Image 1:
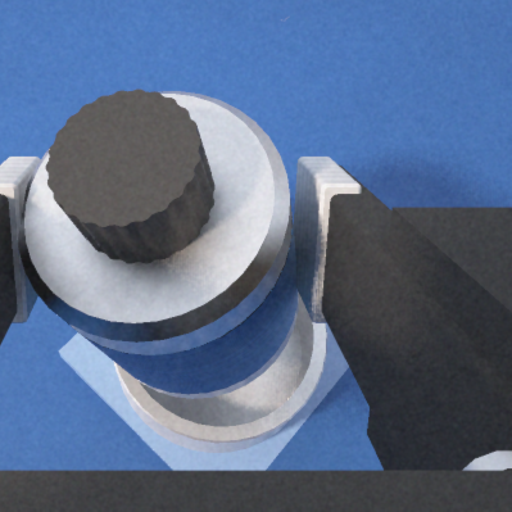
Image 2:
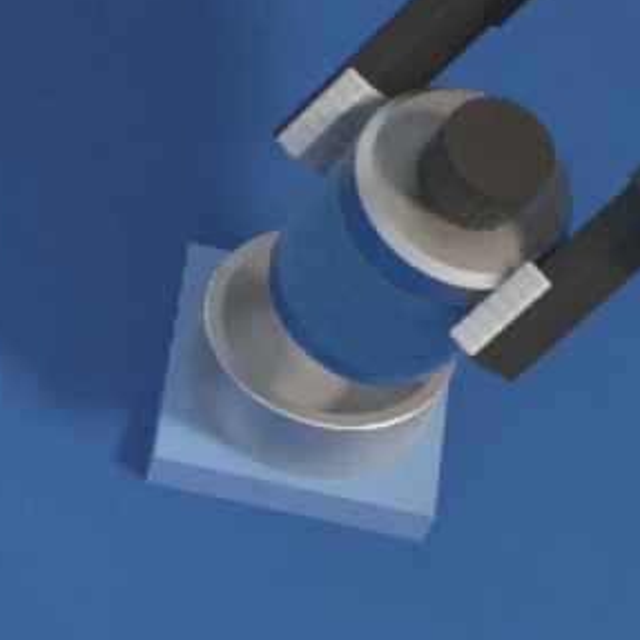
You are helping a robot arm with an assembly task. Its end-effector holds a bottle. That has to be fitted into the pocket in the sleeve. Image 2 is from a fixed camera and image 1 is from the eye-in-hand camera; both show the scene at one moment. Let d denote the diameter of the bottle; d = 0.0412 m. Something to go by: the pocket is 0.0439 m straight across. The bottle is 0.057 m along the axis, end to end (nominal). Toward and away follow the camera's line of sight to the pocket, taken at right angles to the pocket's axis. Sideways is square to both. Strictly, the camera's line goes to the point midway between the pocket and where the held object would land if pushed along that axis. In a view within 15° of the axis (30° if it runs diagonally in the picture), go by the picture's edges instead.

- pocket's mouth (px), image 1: (218, 326)
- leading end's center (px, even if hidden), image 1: (198, 298)
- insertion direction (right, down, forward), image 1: [0.00, 0.48, 0.88]
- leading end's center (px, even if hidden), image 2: (366, 294)
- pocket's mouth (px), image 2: (331, 324)
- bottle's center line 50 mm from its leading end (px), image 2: (482, 166)
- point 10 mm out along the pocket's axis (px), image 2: (345, 293)
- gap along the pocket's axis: 16.4 mm
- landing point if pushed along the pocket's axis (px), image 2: (343, 345)
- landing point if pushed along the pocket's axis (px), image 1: (195, 322)
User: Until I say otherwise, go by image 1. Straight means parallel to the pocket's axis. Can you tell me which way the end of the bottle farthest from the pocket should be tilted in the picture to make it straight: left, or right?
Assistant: Right
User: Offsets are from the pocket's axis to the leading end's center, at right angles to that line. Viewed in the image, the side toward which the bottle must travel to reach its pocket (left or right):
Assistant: Right
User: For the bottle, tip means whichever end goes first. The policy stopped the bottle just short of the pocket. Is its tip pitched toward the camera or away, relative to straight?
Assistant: Its tip is pitched away from the camera.
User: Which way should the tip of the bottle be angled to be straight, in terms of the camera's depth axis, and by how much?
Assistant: Toward the camera, 3°
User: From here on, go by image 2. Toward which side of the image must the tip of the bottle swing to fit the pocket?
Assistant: Right
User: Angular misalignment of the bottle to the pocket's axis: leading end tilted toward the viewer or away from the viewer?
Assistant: away
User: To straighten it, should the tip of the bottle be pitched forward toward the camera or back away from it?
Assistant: The tip should be pitched forward toward the camera.
